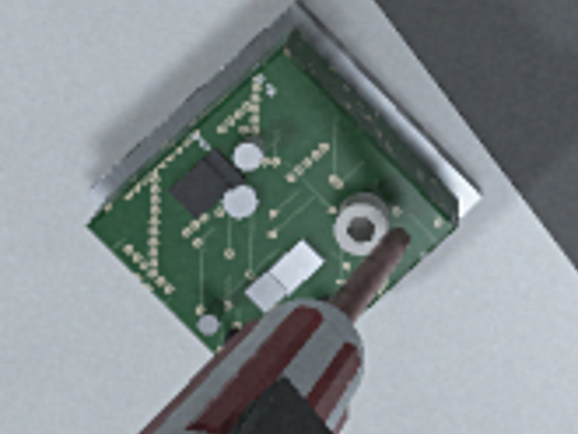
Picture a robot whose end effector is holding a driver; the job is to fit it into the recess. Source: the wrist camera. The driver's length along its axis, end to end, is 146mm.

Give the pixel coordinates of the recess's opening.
(361,229)
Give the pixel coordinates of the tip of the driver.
(397,239)
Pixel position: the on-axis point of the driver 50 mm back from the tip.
(350,301)
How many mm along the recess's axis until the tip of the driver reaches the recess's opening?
5 mm
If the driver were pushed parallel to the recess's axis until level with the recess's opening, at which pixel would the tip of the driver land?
(398,231)
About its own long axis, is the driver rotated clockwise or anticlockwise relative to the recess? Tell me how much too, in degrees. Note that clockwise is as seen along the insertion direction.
Can't tell exactly from this view: somewhere between 17.0° clockwise and 13.0° anticlockwise. A closer look or another angle would help.
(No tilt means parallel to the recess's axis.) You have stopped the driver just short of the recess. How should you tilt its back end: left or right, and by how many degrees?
Right, 7.5°
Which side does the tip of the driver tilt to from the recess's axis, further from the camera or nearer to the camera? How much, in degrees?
Further, 6.6°
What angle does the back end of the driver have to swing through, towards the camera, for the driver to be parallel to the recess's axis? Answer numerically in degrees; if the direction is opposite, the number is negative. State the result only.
-6.6
